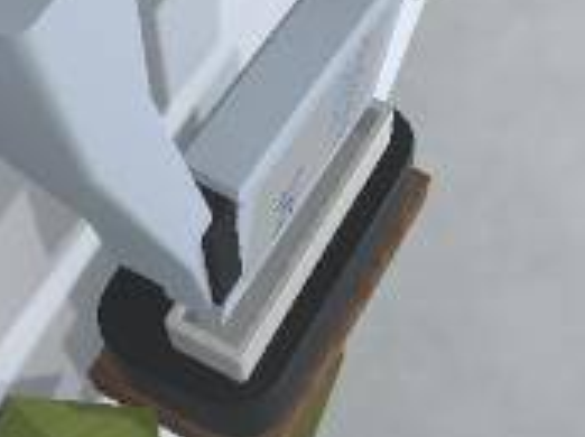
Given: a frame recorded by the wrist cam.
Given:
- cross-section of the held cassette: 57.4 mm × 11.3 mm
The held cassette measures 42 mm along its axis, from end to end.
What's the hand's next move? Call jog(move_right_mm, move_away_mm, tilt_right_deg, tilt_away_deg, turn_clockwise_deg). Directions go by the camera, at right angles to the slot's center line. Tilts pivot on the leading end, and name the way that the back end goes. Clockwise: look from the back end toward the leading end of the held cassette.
jog(1.7, 2.8, -7, -3, 0)
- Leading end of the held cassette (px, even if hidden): [274, 192]
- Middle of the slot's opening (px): [284, 209]
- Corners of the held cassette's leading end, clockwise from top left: [323, 81], [364, 102], [219, 321], [172, 296]
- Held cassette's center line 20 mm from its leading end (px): [287, 129]
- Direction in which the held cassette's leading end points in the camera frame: [-0.12, 0.34, 0.93]
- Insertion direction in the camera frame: [0.01, 0.29, 0.96]
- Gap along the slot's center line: 12.2 mm
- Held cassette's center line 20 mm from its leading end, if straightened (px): [272, 134]
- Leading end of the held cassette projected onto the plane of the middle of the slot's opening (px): [275, 222]
